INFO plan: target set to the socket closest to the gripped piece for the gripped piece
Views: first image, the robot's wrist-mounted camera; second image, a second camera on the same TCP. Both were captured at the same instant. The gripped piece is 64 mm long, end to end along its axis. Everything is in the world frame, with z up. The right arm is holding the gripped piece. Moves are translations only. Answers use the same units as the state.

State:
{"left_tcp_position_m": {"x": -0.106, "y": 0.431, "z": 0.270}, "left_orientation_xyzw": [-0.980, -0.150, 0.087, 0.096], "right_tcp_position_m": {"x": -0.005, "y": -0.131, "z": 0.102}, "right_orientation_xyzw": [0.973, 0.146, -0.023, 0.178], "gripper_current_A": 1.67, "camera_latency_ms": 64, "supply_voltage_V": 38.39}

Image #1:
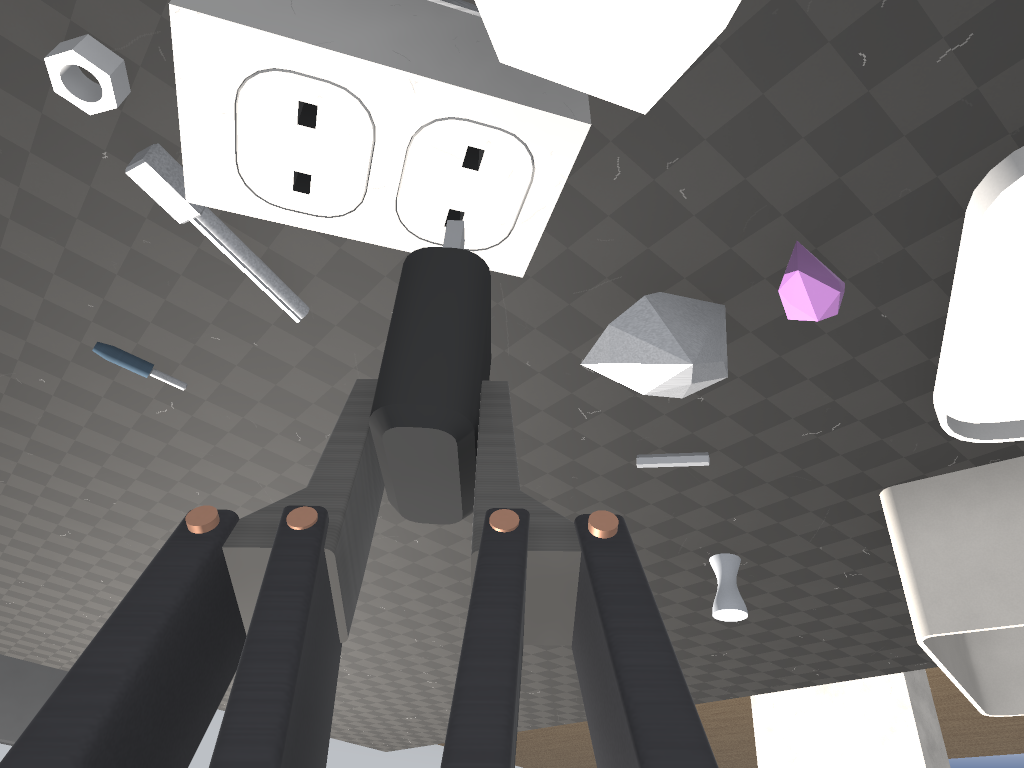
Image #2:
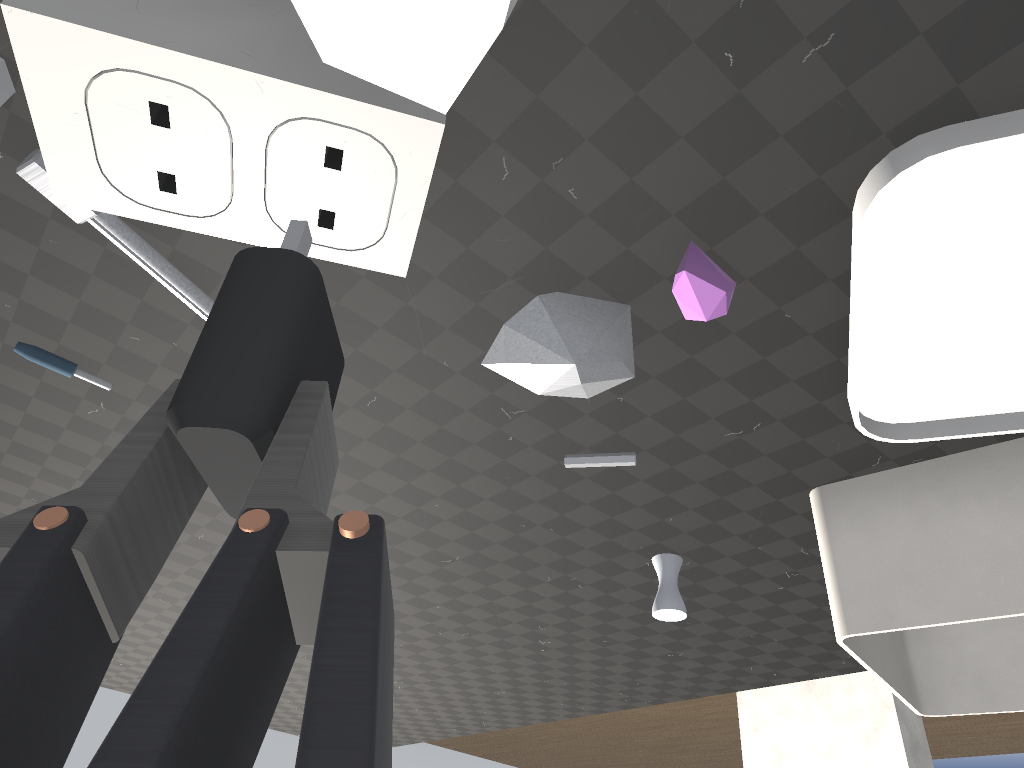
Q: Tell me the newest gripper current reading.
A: 1.67 A
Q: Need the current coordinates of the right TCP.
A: {"x": -0.005, "y": -0.131, "z": 0.102}
